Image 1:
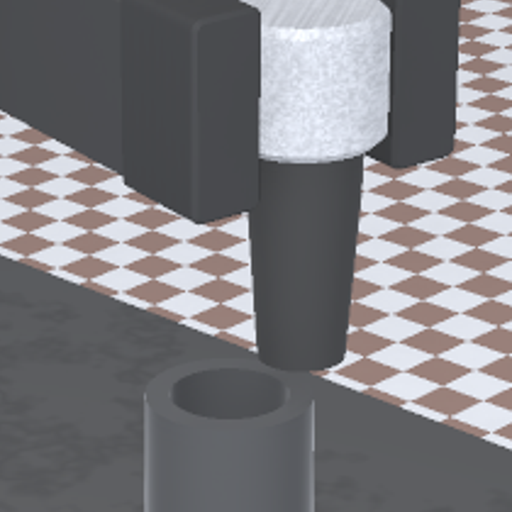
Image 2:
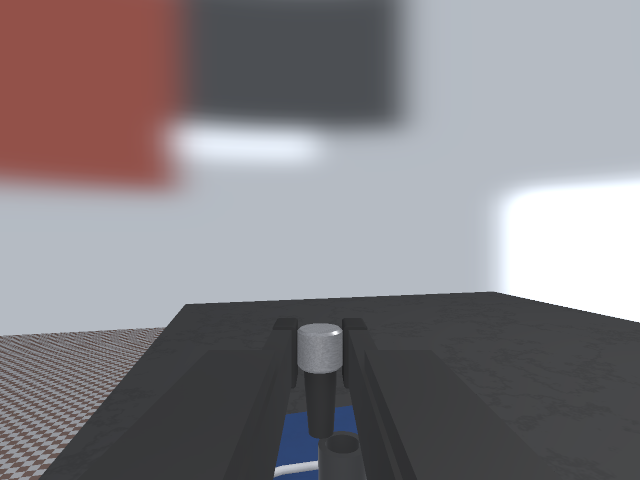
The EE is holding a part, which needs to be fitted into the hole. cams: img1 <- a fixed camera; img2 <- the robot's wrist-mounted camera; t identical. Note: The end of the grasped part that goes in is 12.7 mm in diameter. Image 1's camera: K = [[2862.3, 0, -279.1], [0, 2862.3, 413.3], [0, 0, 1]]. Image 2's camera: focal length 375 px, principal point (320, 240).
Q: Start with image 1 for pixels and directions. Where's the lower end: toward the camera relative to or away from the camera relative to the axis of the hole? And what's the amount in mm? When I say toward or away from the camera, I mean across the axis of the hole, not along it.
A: away, 3 mm
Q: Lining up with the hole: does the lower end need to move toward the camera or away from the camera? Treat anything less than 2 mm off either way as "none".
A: toward
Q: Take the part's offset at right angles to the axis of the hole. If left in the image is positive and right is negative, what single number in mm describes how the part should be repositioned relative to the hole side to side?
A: +8 mm
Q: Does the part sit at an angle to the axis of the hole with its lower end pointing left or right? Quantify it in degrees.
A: 0°
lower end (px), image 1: (301, 354)
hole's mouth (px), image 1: (229, 393)
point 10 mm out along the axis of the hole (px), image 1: (229, 313)
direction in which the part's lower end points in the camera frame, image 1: [0.07, 0.90, 0.42]
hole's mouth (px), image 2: (342, 443)
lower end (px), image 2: (321, 432)
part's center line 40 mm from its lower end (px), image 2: (319, 331)
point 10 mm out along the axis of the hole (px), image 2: (342, 418)
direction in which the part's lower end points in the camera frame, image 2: [0.01, 1.00, 0.01]
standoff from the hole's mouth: 4 mm
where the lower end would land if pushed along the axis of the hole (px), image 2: (321, 440)
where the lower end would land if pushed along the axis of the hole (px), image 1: (300, 382)
